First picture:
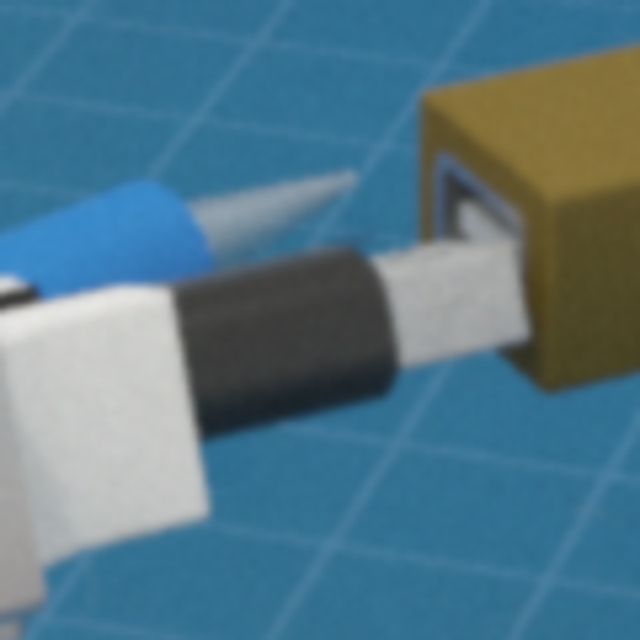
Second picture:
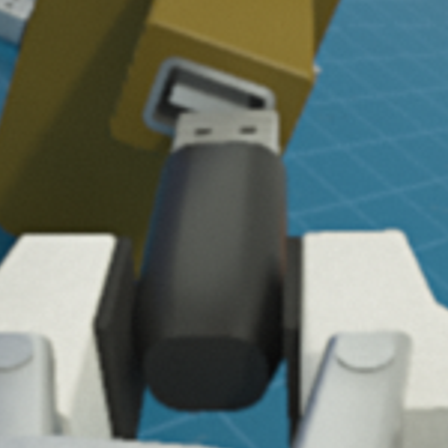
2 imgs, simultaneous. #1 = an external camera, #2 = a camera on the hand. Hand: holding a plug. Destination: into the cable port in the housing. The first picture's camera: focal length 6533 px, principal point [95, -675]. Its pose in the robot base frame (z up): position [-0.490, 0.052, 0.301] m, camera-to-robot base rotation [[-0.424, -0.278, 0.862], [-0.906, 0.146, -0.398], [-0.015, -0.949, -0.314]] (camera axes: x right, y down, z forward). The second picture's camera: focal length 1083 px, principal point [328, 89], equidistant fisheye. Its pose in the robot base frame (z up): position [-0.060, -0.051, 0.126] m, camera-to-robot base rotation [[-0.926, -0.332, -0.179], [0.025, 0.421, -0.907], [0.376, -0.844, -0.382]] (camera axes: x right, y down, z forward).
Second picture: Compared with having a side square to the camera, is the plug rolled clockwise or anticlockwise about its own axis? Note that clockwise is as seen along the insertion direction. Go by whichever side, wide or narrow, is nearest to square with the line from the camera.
anticlockwise
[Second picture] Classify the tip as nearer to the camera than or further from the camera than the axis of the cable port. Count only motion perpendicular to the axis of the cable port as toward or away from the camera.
further
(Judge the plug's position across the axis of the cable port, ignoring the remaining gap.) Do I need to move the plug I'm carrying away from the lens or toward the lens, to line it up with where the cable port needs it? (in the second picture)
I need to move it toward the lens.
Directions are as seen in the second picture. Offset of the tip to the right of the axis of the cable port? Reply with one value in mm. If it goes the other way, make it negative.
3
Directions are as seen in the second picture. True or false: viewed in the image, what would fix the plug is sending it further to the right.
False
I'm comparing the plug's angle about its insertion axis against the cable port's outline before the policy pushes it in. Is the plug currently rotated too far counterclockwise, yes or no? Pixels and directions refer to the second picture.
Yes.
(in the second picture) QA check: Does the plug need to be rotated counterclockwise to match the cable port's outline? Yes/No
No
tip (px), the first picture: [488, 289]
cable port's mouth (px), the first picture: [480, 242]
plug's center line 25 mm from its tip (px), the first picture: [208, 356]
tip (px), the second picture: [229, 138]
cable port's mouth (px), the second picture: [208, 109]
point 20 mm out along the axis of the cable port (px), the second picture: [195, 187]
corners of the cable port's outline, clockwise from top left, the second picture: [171, 63], [268, 98], [245, 152], [150, 119]
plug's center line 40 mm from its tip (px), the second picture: [210, 331]
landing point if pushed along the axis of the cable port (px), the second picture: [230, 133]
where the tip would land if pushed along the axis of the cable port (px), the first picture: [502, 286]
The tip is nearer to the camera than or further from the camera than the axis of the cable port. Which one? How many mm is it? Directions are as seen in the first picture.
nearer, 2 mm
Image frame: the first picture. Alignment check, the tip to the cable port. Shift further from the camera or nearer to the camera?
further
